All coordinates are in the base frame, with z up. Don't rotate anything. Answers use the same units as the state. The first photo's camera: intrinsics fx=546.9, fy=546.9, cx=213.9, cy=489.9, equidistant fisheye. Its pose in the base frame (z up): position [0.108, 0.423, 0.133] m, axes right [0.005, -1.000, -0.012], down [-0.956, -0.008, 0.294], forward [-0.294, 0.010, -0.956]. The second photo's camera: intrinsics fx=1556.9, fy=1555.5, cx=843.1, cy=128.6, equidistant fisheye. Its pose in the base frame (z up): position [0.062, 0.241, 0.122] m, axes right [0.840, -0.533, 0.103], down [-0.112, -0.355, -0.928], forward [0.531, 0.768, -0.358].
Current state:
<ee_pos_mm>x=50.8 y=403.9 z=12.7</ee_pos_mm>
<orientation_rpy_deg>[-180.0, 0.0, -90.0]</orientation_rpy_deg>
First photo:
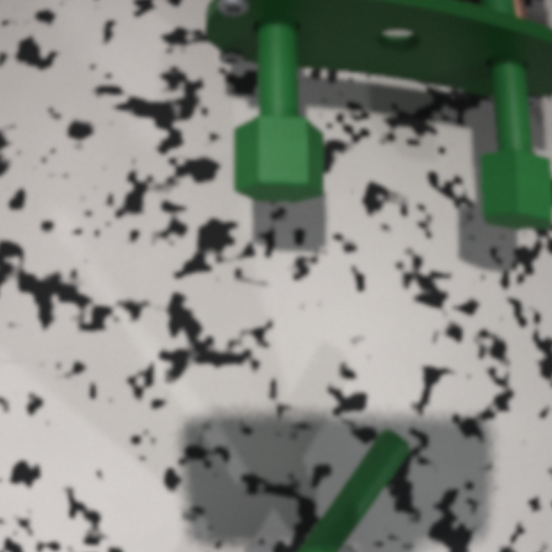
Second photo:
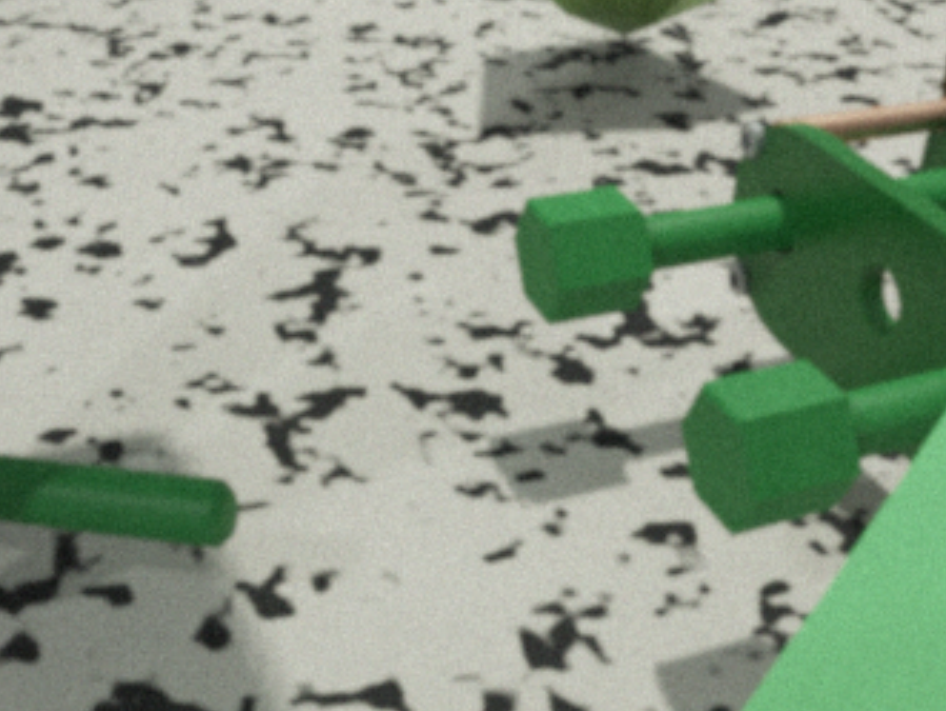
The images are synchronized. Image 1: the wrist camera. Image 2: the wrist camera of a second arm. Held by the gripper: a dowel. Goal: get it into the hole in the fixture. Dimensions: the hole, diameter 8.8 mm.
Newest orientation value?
[-180.0, 0.0, -90.0]
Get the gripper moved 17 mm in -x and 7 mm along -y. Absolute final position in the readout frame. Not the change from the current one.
x=33.8 y=396.9 z=12.7
